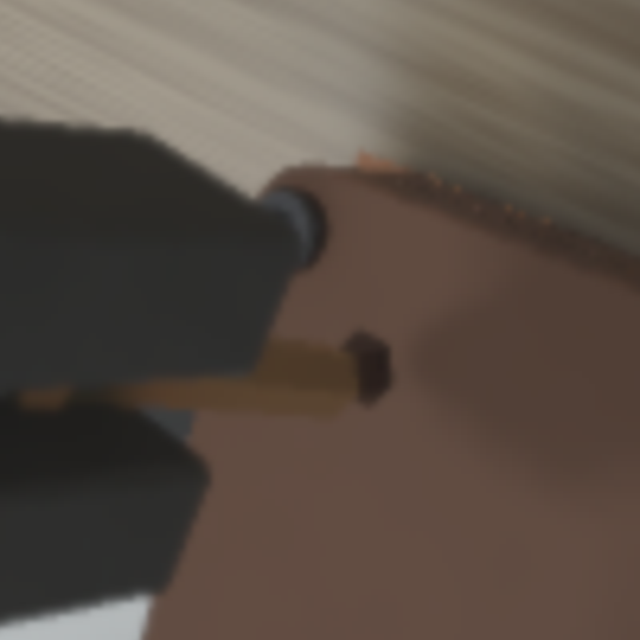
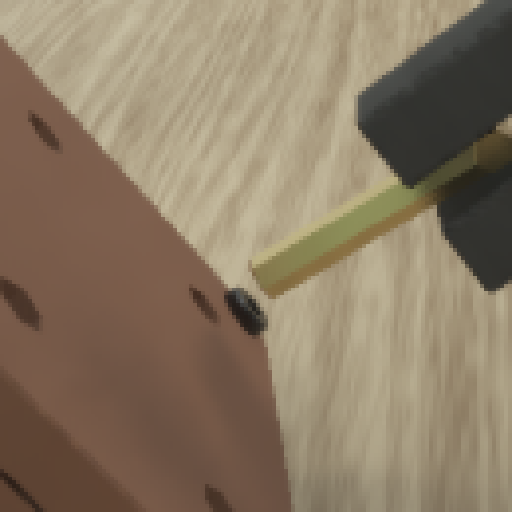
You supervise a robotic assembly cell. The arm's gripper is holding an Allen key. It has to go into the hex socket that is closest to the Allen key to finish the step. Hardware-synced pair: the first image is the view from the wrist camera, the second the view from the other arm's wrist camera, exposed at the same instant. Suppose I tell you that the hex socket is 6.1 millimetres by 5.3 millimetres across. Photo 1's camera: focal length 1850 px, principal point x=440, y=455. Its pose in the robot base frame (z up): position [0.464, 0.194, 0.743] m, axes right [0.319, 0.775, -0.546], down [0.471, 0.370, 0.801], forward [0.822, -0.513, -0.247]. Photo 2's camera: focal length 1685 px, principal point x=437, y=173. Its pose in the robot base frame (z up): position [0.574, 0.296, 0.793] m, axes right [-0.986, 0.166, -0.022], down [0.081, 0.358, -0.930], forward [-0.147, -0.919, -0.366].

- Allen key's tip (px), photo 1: x=331, y=381
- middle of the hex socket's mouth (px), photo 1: x=363, y=368
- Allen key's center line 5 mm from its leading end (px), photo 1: x=289, y=377
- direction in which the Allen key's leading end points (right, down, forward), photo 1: [0.52, 0.02, 0.85]
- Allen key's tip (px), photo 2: x=259, y=280
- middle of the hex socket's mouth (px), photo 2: x=204, y=305
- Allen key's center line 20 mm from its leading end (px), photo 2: x=409, y=192
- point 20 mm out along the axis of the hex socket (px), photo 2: x=340, y=203
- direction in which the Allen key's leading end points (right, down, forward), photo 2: [-0.86, 0.51, 0.07]
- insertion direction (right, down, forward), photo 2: [-0.80, 0.60, 0.09]
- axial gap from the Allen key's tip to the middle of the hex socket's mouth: 7.6 mm
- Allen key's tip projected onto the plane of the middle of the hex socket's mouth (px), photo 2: x=207, y=319
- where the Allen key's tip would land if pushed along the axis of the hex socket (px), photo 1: x=395, y=377
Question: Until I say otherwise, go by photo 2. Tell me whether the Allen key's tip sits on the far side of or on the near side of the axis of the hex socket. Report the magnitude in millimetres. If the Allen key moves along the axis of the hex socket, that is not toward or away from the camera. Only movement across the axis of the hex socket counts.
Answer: 2.6 mm to the near side
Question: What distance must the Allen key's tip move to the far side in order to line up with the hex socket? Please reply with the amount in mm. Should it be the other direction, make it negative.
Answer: +2.6
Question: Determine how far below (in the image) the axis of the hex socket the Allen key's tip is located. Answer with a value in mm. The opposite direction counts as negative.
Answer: +1.5
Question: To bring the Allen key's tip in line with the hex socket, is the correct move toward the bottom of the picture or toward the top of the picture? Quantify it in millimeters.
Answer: 1.5 mm up
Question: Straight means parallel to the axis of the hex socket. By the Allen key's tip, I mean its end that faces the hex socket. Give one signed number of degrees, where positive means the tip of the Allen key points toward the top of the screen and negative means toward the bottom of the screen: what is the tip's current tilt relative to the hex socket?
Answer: 6
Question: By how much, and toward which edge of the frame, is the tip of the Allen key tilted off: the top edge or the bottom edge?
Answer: 6° toward the top edge
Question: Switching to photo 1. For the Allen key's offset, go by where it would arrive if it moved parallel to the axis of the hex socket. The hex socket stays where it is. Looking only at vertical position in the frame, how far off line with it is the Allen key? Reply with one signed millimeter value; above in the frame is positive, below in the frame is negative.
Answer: -0.8 mm
